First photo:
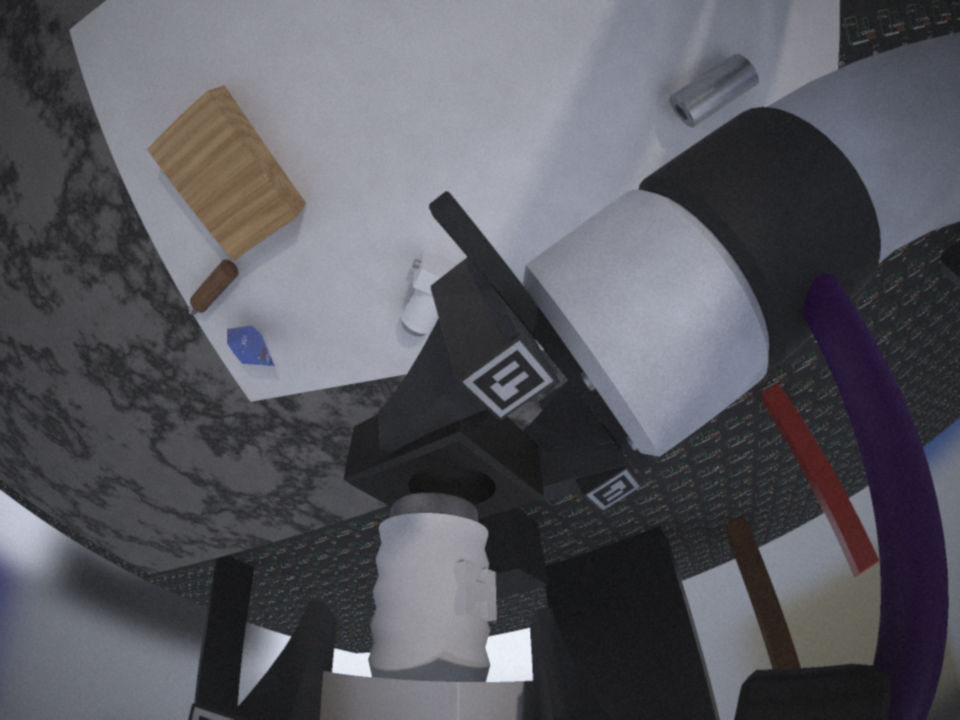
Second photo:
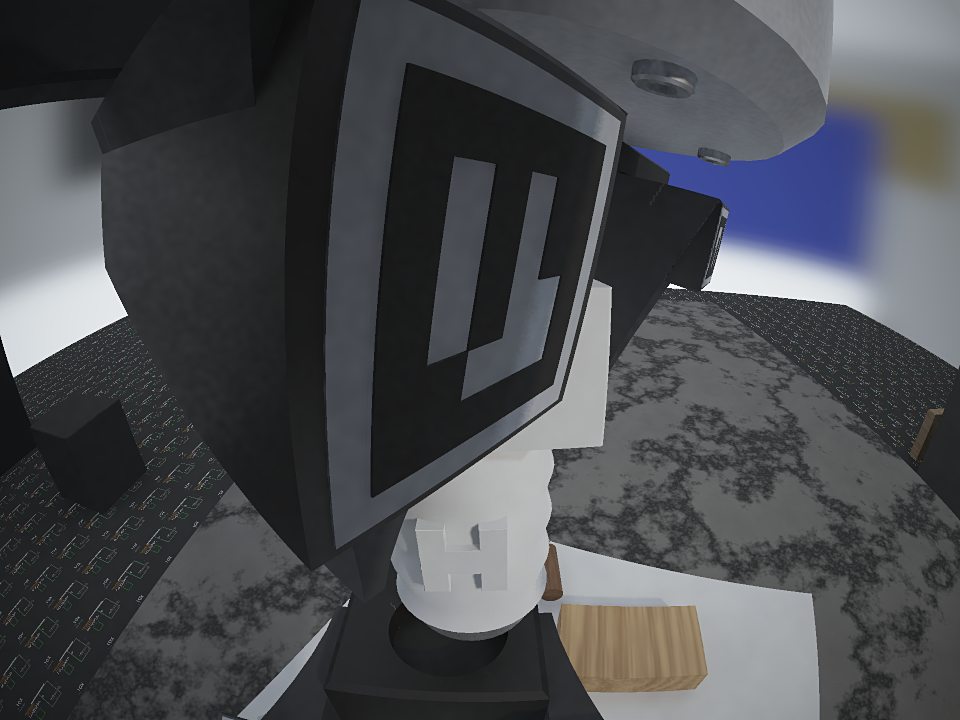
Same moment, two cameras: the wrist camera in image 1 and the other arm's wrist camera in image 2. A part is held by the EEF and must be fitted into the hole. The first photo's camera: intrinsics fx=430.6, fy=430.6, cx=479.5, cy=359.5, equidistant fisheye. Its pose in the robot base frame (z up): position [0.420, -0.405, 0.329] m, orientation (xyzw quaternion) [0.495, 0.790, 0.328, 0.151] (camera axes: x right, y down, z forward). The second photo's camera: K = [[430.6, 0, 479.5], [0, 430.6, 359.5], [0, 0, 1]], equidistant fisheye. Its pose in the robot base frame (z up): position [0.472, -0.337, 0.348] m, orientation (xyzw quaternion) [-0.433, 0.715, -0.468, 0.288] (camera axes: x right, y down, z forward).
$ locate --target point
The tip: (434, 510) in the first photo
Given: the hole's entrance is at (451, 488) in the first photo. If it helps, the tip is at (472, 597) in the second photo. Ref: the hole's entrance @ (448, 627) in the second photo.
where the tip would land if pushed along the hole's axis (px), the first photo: (435, 482)
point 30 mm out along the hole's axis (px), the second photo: (440, 533)
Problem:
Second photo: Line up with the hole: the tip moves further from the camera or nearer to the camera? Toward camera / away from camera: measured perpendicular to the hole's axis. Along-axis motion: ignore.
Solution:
nearer
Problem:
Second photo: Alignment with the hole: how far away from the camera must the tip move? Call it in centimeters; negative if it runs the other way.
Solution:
-0.14
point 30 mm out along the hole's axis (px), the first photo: (449, 581)
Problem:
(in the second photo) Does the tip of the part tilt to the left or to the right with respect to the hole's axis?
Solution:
right
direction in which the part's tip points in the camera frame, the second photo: [0.03, 0.96, 0.29]
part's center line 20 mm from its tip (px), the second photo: (468, 529)
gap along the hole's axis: 0.93 cm
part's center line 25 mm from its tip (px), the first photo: (431, 593)
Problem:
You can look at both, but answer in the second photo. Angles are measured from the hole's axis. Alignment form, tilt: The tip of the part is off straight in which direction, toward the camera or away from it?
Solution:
The tip is off straight by 1.6° toward the camera.
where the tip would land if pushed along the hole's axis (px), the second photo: (473, 622)
